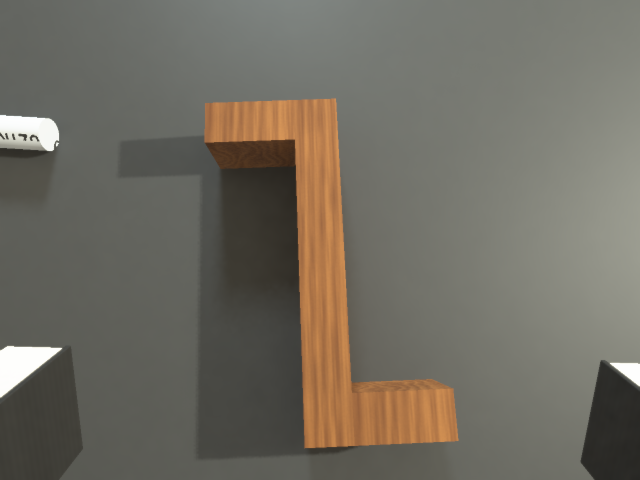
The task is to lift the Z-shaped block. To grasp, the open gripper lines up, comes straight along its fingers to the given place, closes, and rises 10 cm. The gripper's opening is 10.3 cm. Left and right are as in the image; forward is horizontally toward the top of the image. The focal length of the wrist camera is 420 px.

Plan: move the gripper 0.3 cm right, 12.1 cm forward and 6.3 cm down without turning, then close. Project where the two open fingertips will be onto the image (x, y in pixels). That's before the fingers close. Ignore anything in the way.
(206, 57) and (460, 64)

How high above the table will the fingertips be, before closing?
5.4 cm

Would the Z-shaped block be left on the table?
Yes.
